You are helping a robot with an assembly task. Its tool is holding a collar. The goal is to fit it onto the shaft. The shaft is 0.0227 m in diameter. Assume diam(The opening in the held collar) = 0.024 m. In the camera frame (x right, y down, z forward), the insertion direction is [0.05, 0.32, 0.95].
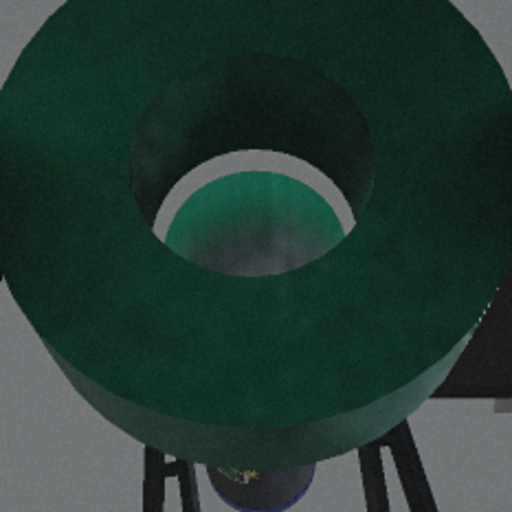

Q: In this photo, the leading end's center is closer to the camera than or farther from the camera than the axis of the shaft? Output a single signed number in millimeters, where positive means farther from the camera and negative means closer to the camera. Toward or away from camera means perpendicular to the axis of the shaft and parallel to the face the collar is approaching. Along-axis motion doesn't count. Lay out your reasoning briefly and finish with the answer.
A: Leading end at (254, 243), shaft at (254, 253)
Gap along the axis ≈ 8.1 mm
Pushed straight on, it lands at (254, 269)
Its miss has a component of 16.0 px closer to the camera
Scale that way ≈ 7.55 px/mm
Offset = 16.0 / 7.55 = 2.1 mm
Final answer: -2.1
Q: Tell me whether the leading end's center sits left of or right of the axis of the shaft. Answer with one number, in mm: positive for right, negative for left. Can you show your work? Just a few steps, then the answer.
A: Leading end at (254, 243), shaft at (254, 253)
Gap along the axis ≈ 8.1 mm
Pushed straight on, it lands at (254, 269)
Its miss has a component of 0.5 px left
Scale that way ≈ 8.16 px/mm
Offset = 0.5 / 8.16 = 0.1 mm
Final answer: -0.1
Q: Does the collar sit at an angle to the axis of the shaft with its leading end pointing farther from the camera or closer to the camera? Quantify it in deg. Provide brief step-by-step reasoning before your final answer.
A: If it were straight, the collar would be seen about 23° from end-on
It's seen about 22° from end-on
Its tail end leans 23 - 22 = 1° closer to the camera, so its leading end points farther from the camera
Final answer: farther, 1°
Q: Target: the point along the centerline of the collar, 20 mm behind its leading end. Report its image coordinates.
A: (251, 169)
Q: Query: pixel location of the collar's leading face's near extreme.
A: (260, 470)
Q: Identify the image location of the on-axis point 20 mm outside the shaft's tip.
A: (252, 180)
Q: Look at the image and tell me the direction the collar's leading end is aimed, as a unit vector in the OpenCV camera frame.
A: [0.06, 0.29, 0.95]
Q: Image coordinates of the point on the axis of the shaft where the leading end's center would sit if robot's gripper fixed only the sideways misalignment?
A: (254, 226)
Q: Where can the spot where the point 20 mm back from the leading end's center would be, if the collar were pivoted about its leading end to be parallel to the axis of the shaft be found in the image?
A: (251, 163)
